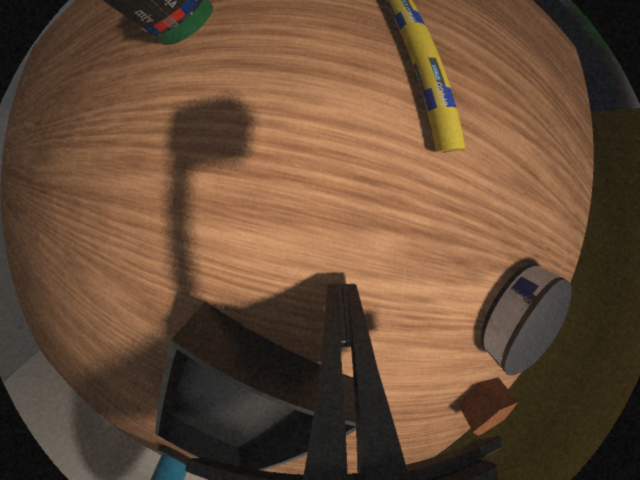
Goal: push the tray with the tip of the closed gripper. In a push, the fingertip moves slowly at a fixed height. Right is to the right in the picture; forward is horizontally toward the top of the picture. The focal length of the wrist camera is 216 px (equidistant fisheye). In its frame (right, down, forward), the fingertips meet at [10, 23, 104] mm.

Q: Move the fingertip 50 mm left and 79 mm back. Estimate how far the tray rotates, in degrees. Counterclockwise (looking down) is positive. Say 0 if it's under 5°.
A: 0

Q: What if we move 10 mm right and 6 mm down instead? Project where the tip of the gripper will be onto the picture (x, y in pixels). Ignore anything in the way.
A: [360, 282]

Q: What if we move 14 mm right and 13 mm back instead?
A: [367, 308]

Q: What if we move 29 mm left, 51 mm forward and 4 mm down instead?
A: [280, 179]
